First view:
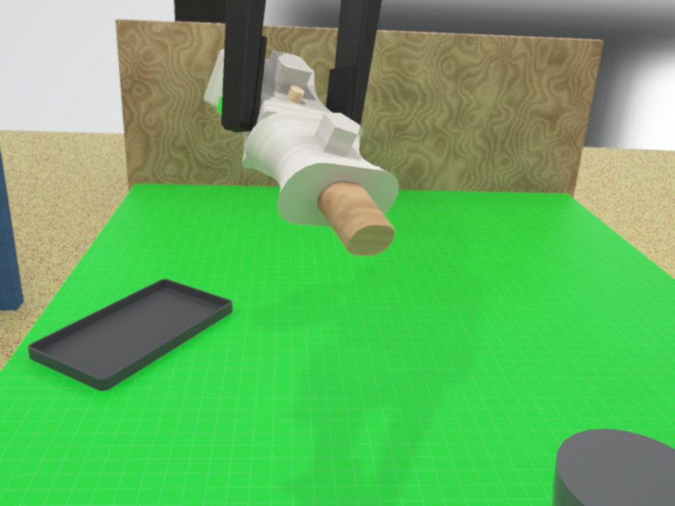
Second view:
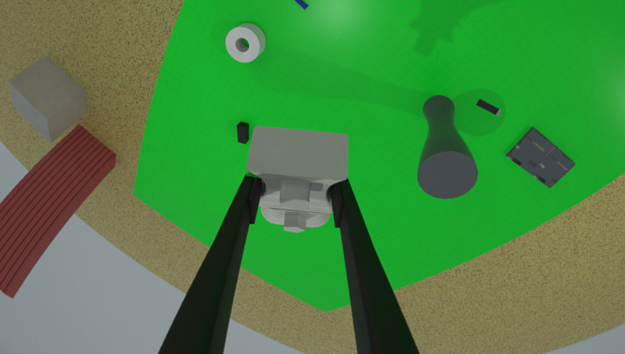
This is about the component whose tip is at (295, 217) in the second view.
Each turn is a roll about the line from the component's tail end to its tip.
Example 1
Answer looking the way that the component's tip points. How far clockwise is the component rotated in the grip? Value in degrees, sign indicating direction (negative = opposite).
3
